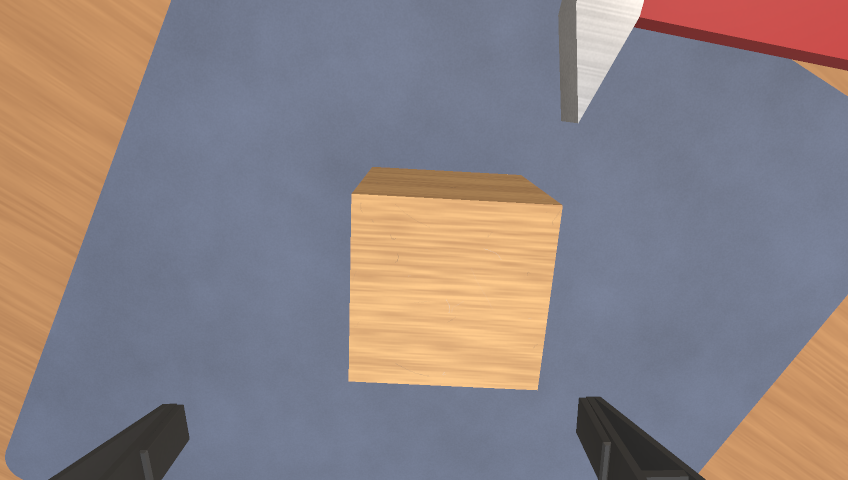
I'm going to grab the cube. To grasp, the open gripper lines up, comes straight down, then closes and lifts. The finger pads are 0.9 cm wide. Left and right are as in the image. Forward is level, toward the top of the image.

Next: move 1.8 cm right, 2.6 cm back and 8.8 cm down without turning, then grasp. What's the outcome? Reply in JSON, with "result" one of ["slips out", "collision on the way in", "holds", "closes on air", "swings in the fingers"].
{"result": "slips out"}
